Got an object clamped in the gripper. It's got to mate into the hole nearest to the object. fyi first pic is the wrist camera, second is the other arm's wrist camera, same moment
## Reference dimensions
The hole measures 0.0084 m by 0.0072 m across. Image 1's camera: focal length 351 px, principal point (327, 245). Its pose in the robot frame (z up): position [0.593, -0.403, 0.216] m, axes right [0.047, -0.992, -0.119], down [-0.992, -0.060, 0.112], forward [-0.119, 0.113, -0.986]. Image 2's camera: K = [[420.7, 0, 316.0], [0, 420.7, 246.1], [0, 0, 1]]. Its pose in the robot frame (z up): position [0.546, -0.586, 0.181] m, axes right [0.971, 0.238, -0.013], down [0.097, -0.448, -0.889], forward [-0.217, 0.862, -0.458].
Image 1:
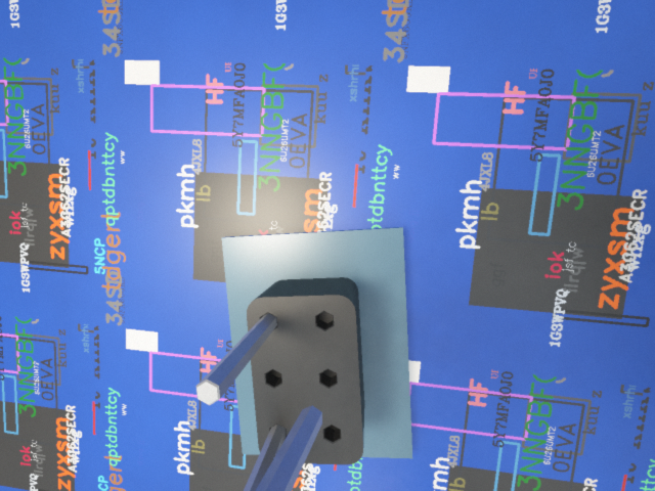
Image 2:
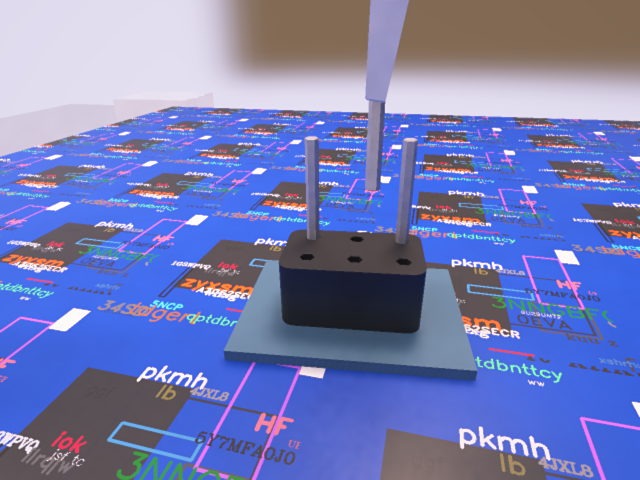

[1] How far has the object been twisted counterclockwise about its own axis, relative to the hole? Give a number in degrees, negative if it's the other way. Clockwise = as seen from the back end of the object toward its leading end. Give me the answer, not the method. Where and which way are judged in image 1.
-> -3
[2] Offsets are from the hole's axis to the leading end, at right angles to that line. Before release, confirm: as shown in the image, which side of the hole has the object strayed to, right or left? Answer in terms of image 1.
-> Left
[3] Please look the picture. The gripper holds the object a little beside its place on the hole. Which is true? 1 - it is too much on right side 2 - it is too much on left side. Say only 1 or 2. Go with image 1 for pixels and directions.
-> 2
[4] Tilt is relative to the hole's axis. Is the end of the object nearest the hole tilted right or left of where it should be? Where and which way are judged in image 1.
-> right
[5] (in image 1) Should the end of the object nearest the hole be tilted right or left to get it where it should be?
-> left
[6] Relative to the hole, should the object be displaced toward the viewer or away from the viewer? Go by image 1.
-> Away from the viewer
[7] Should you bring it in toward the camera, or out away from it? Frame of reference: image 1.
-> Out away from it
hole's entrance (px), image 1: (328, 378)
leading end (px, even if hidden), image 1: (312, 415)
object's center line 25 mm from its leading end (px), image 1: (283, 472)
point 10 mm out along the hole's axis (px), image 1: (325, 390)
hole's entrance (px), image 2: (355, 258)
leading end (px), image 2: (372, 190)
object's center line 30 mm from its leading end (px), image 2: (375, 126)
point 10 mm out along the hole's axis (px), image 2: (355, 242)
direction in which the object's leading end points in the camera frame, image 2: [-0.01, 0.94, 0.33]
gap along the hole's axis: 39.1 mm
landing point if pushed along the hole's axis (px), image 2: (368, 259)
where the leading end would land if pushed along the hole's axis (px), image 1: (327, 362)
